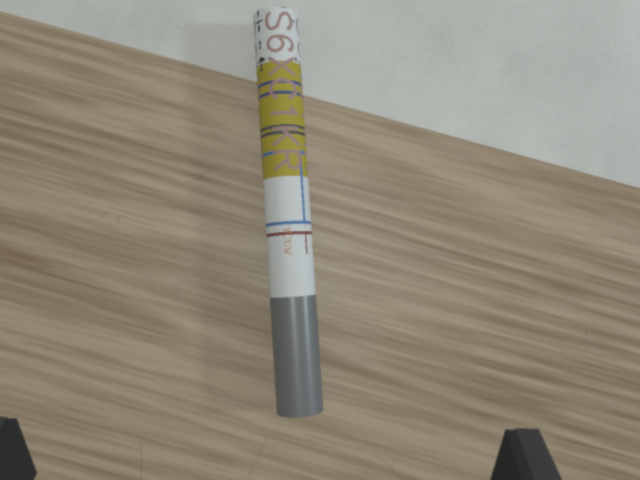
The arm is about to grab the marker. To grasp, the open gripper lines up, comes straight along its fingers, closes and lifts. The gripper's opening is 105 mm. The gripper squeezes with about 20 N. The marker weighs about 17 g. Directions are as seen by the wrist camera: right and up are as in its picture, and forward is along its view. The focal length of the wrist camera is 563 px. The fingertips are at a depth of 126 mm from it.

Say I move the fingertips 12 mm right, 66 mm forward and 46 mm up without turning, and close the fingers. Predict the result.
It's held firmly, and lifts cleanly.
